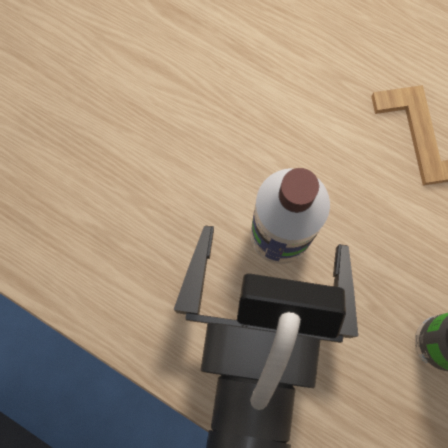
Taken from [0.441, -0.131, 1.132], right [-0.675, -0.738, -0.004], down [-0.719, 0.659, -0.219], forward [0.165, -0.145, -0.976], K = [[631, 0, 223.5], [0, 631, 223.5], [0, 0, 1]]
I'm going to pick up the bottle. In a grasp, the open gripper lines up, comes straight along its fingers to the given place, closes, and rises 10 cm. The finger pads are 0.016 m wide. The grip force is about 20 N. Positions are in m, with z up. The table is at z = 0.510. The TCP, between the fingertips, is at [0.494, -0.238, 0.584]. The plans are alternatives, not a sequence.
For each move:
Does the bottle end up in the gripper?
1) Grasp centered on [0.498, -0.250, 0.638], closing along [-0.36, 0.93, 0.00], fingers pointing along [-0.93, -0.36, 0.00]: Yes.
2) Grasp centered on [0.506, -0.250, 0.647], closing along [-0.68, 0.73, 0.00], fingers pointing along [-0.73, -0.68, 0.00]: No.
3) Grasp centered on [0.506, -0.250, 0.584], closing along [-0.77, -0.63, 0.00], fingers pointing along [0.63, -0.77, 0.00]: Yes.
